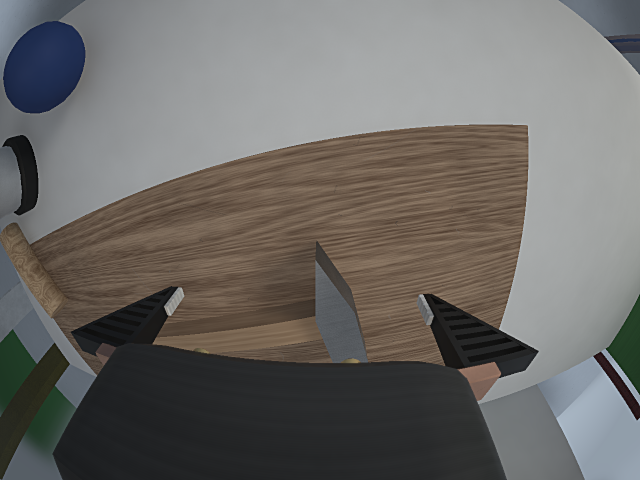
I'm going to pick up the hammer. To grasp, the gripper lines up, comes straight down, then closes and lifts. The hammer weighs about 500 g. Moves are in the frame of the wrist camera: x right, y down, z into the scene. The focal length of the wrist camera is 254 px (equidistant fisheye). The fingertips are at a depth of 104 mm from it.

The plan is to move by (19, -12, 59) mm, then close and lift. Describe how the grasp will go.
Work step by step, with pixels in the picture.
Open fingertips: (252, 258) and (411, 261)
Their height above the table: 8 mm
Way in: clear.
The fingers overlap it by 19 mm from their tips.
Width at the pads: 8 mm
Once gripped, the pads press on it about 15° from head-on.
Weight: about 500 g
Center of mass: (321, 324), 52 mm horizontally from the middle of where it's gripped
That's more twist than the pads can resist.
Answer: It swings in the fingers, since they grip too far from its center of mass.
